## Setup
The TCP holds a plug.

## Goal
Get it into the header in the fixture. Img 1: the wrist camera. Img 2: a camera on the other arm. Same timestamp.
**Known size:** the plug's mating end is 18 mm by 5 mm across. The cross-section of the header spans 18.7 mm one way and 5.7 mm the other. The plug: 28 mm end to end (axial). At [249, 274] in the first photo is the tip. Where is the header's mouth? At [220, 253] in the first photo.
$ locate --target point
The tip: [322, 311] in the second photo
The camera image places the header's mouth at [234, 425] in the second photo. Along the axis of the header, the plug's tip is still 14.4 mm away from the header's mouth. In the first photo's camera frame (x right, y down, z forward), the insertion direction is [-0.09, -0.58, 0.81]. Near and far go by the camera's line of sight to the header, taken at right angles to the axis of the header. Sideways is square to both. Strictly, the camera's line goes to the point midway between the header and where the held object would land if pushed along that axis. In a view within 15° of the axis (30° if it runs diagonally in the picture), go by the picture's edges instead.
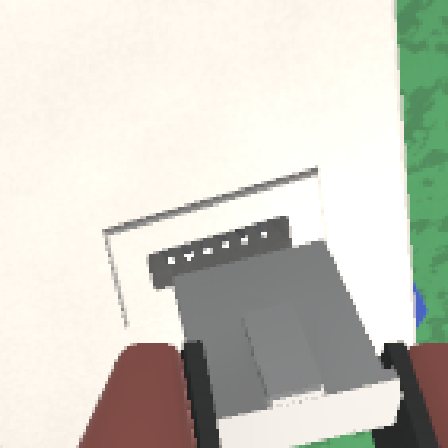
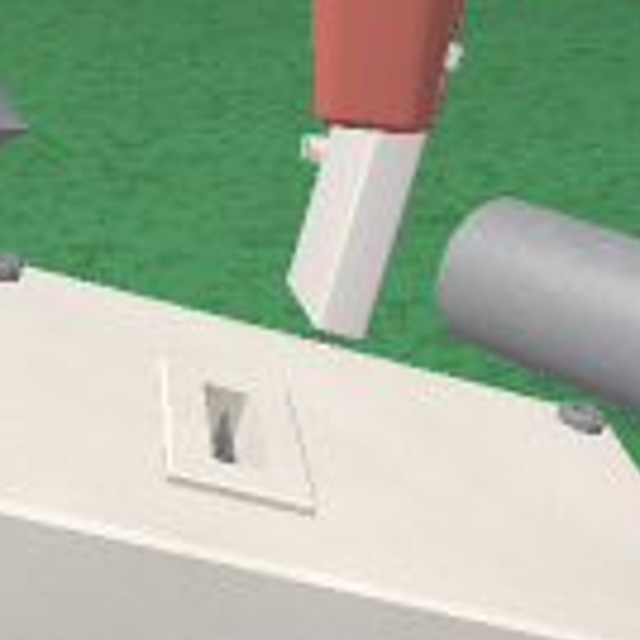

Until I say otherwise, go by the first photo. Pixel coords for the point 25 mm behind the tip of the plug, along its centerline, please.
[294, 402]
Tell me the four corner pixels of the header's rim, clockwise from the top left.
[146, 254], [288, 213], [293, 251], [154, 291]
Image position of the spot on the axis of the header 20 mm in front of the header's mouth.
[264, 333]
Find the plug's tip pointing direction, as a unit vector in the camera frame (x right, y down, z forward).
[0.00, -0.61, 0.79]
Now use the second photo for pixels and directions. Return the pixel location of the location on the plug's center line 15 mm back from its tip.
[367, 166]
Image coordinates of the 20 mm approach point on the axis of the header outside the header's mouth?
[294, 246]
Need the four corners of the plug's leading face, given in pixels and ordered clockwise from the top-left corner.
[285, 283], [330, 294], [364, 343], [314, 331]
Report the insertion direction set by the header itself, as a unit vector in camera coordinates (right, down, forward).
[-0.30, 0.88, 0.38]
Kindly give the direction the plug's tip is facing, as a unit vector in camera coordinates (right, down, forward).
[-0.27, 0.92, 0.29]
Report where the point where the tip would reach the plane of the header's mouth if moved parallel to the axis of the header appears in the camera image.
[279, 438]
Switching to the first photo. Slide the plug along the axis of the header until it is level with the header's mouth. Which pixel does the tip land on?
[218, 220]
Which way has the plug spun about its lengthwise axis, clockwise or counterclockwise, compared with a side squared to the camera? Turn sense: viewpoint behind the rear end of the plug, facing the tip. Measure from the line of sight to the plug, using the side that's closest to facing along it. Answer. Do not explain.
clockwise
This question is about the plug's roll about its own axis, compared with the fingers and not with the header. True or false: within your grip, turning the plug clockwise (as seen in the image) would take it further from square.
False
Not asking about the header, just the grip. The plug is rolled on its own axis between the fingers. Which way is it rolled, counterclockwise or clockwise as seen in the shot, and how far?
Counterclockwise, 17°
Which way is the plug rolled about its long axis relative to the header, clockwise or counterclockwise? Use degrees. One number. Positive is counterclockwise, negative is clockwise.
1
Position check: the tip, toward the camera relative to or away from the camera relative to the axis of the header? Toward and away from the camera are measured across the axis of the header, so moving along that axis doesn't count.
toward
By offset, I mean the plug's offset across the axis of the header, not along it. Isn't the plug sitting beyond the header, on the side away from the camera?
No
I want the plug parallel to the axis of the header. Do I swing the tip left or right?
left
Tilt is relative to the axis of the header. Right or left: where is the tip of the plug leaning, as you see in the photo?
right
